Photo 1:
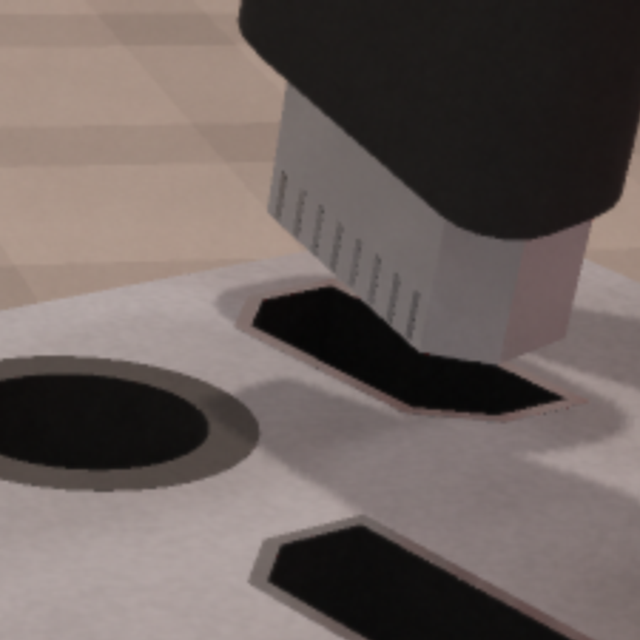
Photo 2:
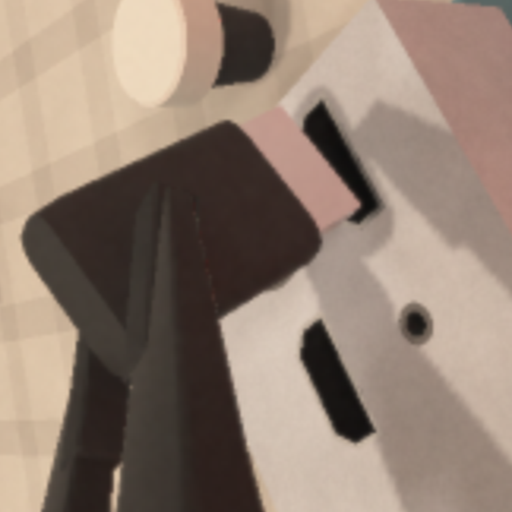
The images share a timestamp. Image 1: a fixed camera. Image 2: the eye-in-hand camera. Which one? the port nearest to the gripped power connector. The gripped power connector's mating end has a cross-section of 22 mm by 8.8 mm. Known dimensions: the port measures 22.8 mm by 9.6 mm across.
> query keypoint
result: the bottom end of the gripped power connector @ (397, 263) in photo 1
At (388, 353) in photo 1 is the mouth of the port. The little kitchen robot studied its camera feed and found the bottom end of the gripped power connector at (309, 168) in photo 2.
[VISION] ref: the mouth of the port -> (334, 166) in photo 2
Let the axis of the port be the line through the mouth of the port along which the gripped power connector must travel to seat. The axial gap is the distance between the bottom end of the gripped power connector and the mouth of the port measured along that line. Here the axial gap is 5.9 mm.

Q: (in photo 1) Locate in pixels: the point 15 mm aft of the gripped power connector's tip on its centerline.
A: (435, 59)

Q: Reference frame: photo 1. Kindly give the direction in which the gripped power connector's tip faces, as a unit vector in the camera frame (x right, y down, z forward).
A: [-0.11, 0.68, 0.72]

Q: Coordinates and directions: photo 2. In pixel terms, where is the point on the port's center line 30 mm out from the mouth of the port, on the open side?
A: (198, 175)

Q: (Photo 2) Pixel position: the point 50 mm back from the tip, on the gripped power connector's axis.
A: (78, 294)

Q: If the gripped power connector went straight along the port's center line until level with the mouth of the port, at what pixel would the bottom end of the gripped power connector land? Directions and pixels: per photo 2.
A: (334, 166)

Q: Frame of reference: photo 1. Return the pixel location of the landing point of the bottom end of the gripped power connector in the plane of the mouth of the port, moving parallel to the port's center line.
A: (388, 353)

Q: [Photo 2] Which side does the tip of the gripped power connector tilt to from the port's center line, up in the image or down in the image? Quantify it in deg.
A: Up, 18.4°

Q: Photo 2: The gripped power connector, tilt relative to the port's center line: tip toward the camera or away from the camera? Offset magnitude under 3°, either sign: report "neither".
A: neither
